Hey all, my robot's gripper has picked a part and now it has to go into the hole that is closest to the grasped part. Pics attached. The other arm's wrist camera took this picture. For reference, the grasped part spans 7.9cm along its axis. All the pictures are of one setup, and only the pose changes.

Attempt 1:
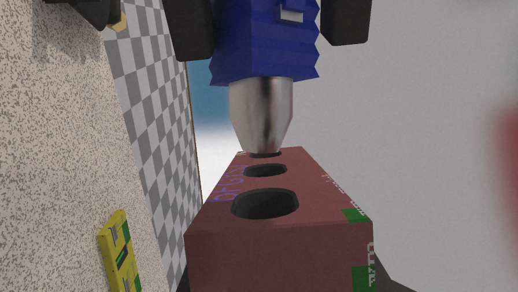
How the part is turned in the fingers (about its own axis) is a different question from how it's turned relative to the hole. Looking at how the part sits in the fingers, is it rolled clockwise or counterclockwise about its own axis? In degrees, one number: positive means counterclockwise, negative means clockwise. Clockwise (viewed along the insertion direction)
31
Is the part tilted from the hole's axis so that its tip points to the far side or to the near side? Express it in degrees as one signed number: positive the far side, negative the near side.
-2
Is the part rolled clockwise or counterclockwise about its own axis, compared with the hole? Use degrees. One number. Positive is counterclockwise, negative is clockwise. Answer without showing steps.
31
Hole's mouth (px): (264, 201)

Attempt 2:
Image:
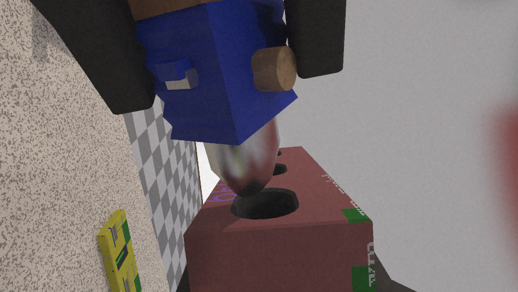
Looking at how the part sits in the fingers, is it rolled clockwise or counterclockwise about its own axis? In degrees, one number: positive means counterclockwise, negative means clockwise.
-32
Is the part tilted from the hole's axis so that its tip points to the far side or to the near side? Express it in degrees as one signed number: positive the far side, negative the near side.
18
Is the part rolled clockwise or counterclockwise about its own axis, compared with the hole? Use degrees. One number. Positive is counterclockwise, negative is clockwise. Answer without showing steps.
-32
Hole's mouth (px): (264, 201)

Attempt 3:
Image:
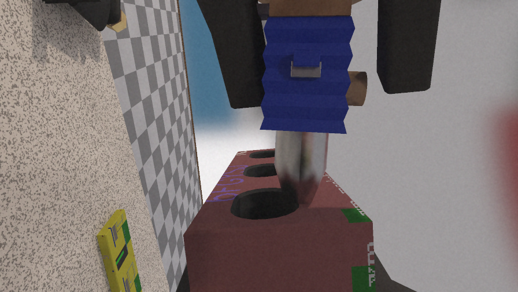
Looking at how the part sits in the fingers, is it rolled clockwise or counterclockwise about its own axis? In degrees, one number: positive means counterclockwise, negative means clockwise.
6
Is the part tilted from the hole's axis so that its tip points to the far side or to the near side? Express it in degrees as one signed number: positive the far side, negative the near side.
0
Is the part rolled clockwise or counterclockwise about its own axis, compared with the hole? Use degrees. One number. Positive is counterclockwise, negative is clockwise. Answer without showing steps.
-7
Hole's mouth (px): (264, 201)

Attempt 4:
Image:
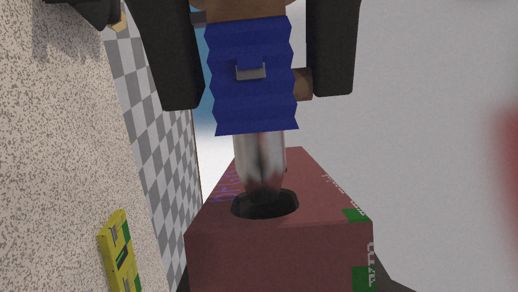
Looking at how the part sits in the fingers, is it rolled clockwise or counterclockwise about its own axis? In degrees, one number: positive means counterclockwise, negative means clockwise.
0
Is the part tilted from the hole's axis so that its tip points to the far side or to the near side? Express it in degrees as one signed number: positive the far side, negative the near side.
0
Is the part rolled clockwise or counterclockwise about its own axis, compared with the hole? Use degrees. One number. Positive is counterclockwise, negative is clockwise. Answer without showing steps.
0
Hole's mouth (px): (264, 201)

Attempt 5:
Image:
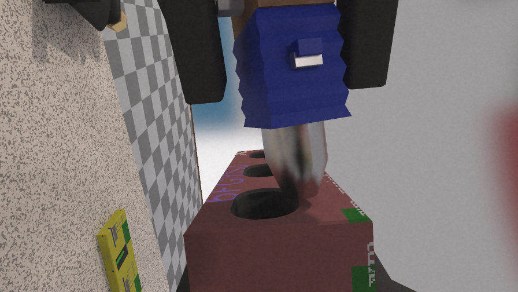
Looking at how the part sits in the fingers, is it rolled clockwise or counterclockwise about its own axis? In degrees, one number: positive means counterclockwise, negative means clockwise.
17
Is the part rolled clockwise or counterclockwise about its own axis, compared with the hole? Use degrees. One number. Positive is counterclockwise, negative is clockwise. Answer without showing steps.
17
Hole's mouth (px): (264, 201)

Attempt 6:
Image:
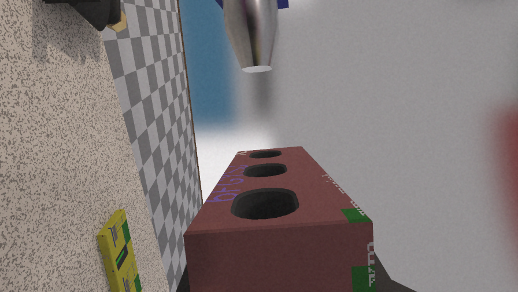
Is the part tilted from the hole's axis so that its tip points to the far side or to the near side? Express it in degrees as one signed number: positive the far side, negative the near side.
0
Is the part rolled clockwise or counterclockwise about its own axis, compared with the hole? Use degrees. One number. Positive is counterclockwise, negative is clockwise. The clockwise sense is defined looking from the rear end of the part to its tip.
-6
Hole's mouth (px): (264, 201)

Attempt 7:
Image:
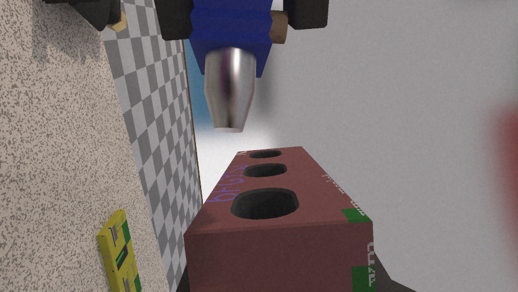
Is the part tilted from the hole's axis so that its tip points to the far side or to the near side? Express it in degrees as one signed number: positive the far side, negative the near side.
-10
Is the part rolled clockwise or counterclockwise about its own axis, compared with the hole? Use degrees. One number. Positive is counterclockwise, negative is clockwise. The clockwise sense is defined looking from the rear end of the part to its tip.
7
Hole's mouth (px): (264, 201)

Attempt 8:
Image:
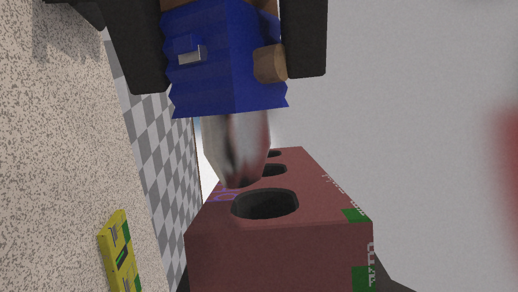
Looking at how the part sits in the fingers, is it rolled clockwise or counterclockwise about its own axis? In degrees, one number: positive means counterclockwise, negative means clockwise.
-28
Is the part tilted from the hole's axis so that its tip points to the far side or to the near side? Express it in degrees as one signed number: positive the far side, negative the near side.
1
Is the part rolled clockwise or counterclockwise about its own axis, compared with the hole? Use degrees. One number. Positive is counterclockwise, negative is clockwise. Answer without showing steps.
-28
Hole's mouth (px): (264, 201)
